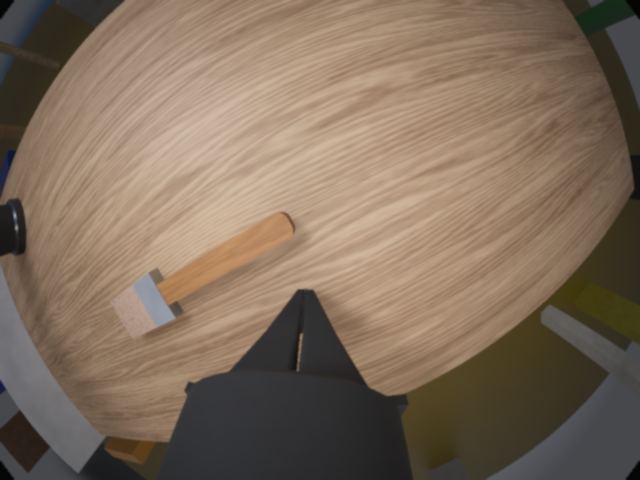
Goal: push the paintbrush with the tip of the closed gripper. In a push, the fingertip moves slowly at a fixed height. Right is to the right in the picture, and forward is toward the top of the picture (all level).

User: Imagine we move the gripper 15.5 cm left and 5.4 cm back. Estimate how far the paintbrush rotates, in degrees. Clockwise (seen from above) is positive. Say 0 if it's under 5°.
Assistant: 0

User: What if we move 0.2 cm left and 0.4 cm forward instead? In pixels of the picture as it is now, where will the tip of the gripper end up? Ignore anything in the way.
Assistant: (303, 286)

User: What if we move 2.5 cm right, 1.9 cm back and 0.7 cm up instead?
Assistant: (342, 322)

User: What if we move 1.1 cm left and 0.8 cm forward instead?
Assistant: (289, 281)

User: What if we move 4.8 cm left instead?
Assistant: (237, 290)
